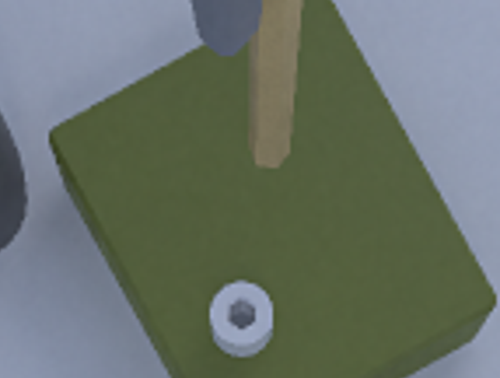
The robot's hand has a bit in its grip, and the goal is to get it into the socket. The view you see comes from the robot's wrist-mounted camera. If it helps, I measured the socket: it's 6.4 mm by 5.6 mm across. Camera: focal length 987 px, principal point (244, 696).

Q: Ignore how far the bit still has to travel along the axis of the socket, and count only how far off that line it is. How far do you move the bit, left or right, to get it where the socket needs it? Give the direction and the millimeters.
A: 4.2 mm left
